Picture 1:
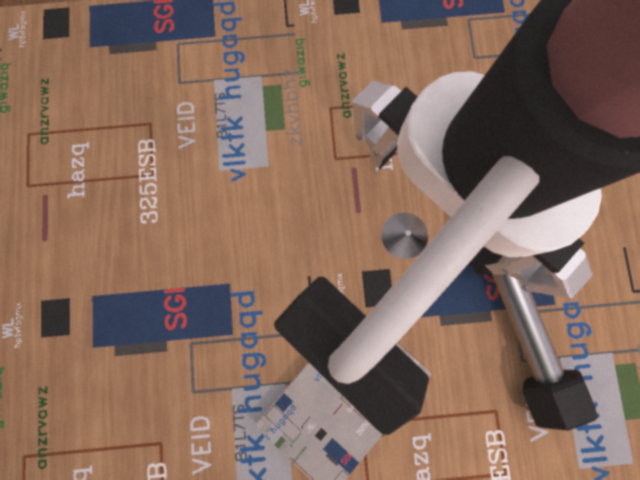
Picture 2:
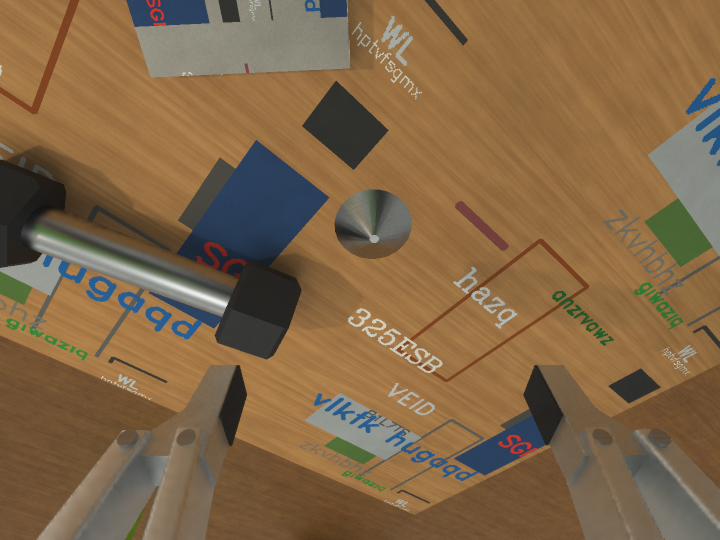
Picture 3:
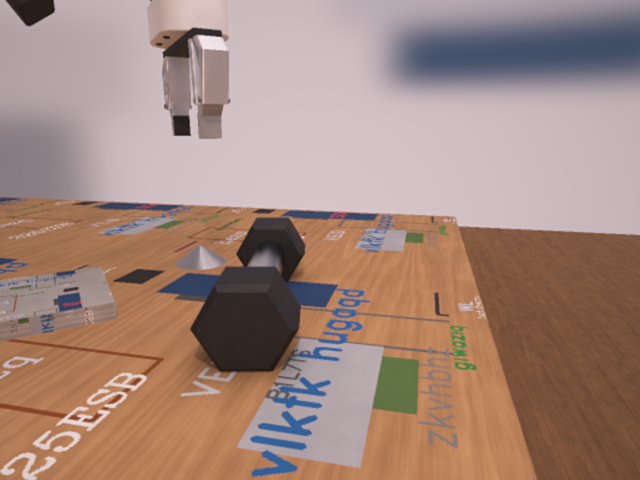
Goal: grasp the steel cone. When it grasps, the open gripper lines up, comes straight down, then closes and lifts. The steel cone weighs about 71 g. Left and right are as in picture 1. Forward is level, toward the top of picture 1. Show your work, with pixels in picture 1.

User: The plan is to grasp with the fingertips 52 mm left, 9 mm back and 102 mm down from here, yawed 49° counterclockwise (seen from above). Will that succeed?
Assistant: Open fingertips: (300, 247) and (402, 237)
Their height above the table: 9 mm
Way in: a finger hits the steel cone at (405, 233).
Answer: No.
